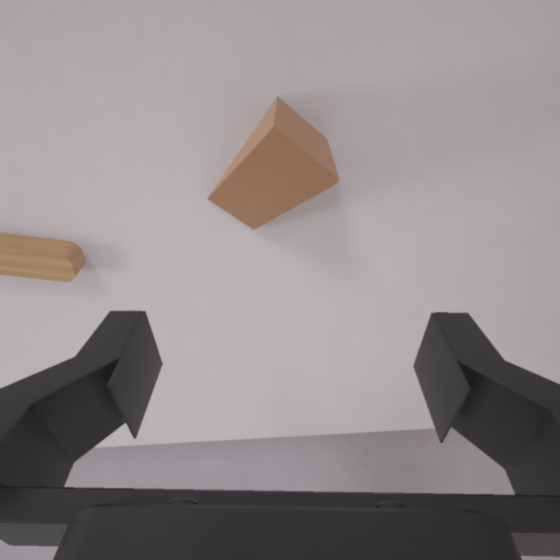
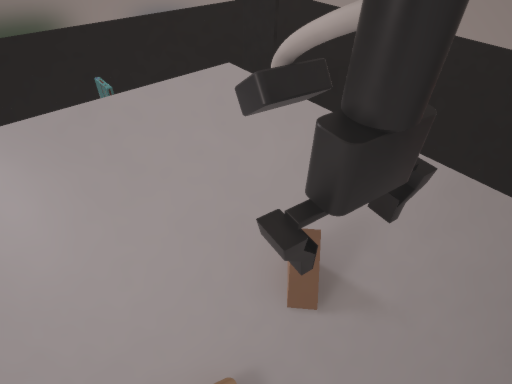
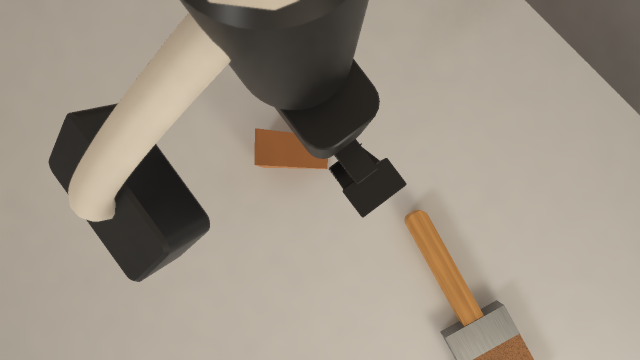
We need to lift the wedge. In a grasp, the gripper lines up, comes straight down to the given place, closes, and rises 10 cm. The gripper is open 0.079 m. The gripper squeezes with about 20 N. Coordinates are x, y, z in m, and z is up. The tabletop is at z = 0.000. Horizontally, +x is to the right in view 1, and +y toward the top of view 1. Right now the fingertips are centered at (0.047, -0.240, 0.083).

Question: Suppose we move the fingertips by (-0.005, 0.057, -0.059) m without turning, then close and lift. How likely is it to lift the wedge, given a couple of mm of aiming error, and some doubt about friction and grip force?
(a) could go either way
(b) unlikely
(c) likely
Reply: b

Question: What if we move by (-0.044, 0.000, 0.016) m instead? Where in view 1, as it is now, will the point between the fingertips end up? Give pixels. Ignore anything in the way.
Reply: (118, 381)

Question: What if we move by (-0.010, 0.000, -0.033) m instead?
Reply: (260, 273)

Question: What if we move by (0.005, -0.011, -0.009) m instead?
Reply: (300, 340)

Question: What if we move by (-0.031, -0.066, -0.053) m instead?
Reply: (228, 350)
